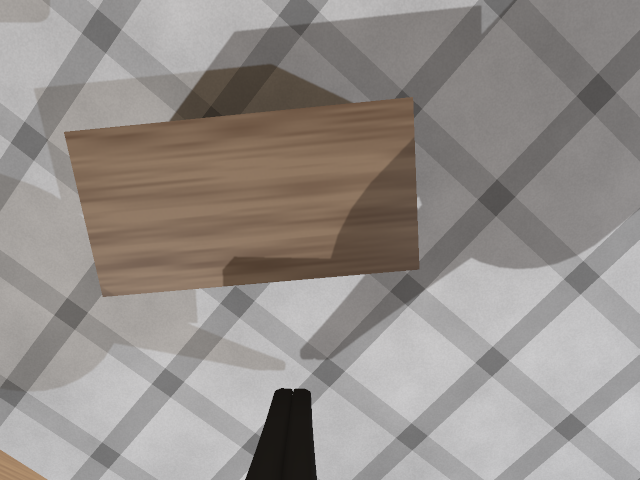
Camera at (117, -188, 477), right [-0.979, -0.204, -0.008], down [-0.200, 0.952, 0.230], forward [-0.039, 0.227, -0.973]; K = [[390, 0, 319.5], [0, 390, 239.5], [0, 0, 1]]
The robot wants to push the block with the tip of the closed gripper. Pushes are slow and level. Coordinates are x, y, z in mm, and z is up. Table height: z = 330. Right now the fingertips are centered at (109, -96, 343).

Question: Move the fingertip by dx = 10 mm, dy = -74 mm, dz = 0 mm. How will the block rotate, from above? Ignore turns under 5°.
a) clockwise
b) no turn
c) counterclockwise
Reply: c

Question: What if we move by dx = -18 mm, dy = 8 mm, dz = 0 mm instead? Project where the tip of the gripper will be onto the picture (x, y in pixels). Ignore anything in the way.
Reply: (335, 417)

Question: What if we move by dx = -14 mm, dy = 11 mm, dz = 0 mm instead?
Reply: (323, 423)
